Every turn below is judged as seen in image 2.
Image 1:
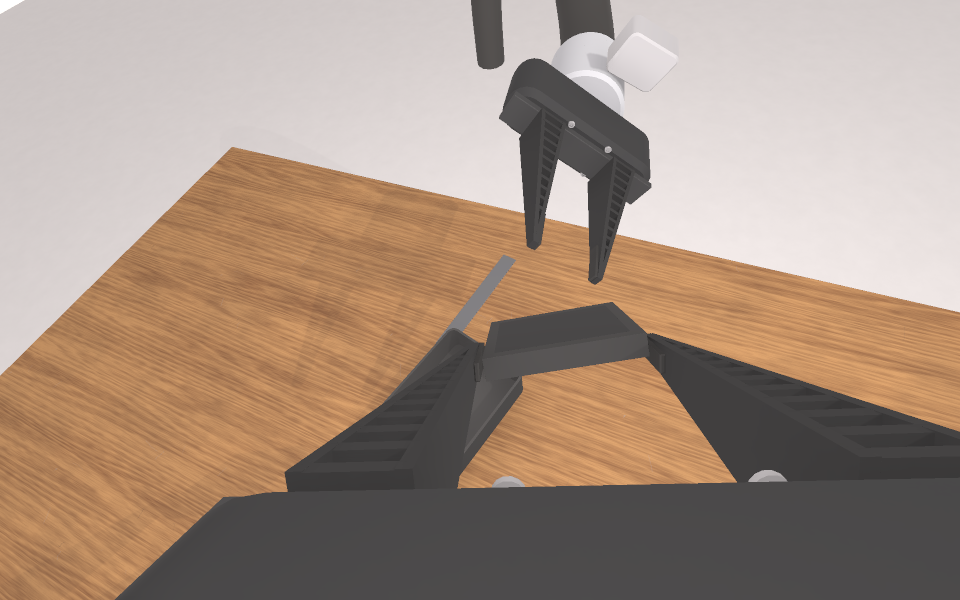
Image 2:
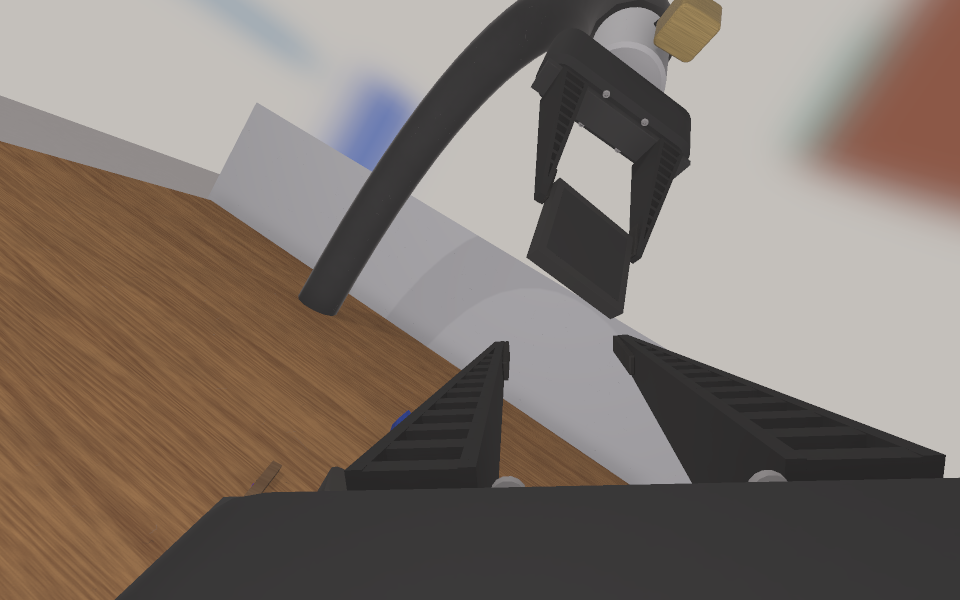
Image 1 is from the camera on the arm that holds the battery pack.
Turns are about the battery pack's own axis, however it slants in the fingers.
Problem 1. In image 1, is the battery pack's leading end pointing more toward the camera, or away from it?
Away
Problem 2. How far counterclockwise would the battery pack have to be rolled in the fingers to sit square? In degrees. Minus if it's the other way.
6
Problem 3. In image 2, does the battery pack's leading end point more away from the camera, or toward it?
Toward
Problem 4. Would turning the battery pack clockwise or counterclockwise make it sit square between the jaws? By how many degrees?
Counterclockwise, 6°
